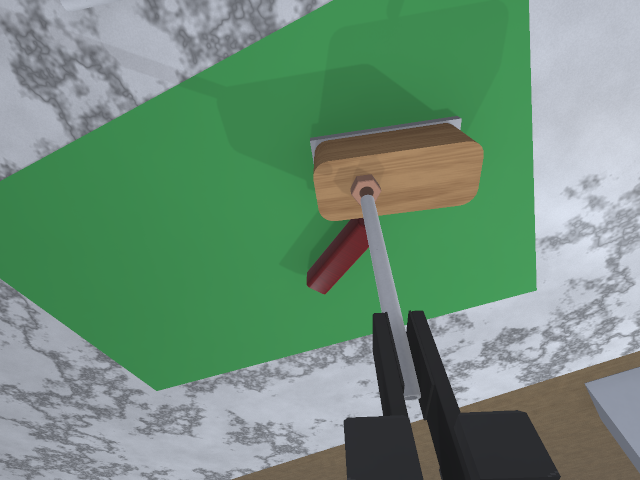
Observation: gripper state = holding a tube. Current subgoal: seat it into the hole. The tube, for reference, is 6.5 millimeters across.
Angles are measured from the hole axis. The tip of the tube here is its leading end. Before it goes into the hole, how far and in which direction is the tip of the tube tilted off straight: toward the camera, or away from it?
14° toward the camera
